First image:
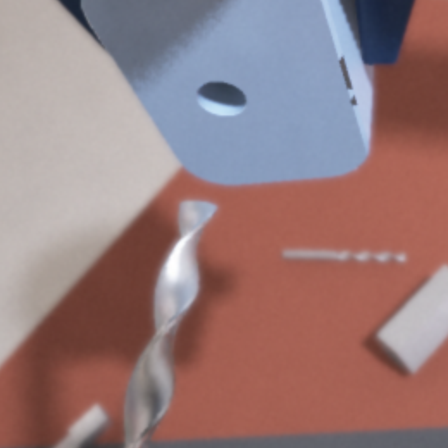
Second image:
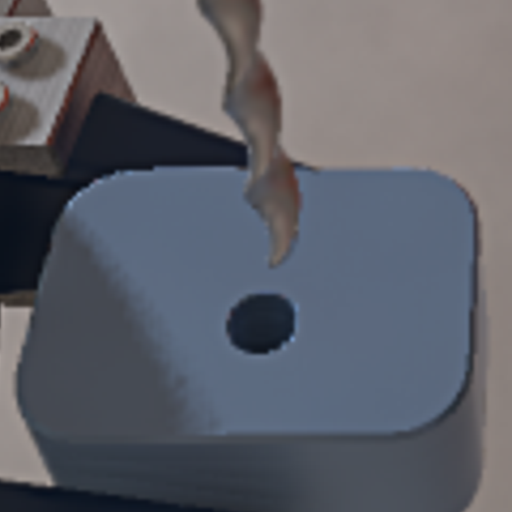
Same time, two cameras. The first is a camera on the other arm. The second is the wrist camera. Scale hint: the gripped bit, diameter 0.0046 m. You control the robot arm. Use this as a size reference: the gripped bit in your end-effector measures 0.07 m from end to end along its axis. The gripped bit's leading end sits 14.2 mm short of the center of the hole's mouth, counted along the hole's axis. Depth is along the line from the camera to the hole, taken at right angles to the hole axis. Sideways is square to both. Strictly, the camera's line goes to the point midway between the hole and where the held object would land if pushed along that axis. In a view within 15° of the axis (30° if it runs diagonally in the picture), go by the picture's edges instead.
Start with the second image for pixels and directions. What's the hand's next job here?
Move the gripped bit 3.2 mm left and 2.6 mm to the far side. Then guide it straight in.
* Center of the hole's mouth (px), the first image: [221, 99]
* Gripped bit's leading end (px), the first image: [198, 205]
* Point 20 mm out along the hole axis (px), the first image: [187, 227]
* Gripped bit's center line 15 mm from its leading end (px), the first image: [168, 321]
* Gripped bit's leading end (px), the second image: [283, 245]
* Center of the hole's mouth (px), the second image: [262, 322]
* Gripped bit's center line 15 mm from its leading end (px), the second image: [258, 135]
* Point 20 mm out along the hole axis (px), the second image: [229, 190]
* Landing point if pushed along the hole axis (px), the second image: [303, 336]
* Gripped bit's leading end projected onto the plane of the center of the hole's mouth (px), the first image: [221, 119]
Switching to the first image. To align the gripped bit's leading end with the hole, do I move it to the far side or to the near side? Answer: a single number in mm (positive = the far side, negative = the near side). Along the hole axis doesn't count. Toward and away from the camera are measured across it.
-4.1
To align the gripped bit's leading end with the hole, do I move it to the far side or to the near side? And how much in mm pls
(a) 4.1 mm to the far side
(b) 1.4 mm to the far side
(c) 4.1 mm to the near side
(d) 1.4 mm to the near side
c
